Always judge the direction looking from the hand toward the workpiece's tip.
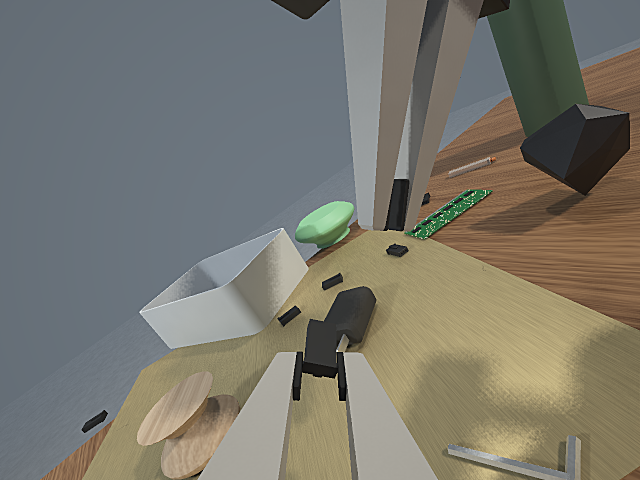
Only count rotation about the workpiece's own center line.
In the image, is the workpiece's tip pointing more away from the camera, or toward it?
away

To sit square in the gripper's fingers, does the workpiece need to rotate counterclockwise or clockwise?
counterclockwise

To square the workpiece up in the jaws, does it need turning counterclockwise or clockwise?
counterclockwise
